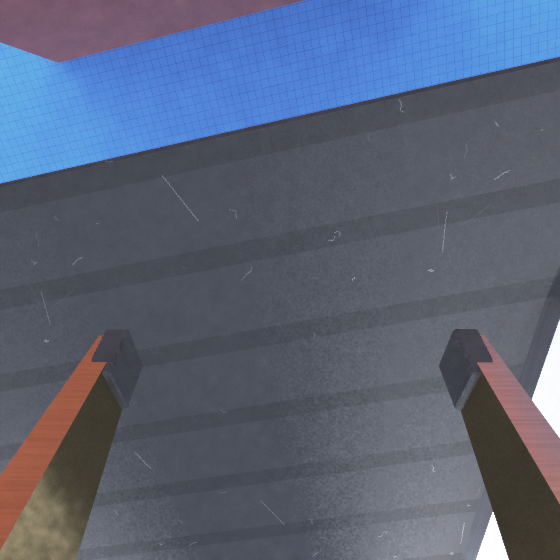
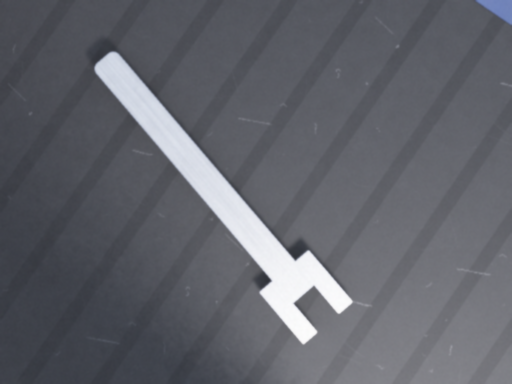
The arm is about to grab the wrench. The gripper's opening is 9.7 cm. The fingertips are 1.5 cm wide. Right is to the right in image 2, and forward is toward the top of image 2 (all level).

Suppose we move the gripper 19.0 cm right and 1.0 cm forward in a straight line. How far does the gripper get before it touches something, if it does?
All the way
